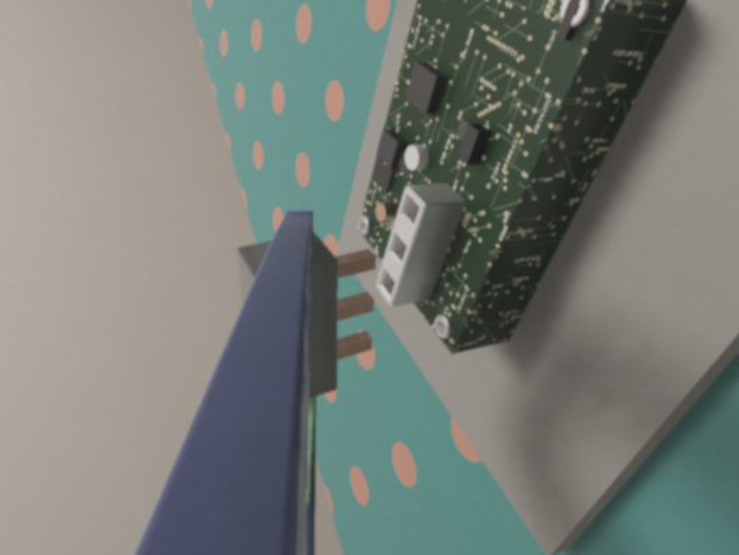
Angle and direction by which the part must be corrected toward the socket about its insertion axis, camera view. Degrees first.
9° clockwise

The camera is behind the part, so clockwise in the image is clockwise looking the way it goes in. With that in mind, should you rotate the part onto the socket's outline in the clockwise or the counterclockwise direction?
Rotate it in the clockwise direction.

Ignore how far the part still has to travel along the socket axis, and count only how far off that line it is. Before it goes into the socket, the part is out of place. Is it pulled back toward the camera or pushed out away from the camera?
Pulled back

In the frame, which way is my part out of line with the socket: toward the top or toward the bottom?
bottom

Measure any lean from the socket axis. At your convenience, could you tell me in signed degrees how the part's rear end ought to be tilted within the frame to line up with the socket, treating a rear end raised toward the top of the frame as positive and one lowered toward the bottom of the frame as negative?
+6°

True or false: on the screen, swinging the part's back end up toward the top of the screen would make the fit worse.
False

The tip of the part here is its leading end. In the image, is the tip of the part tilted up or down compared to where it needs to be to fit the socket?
up

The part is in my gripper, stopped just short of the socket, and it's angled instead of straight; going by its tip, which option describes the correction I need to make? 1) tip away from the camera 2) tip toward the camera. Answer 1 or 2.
1
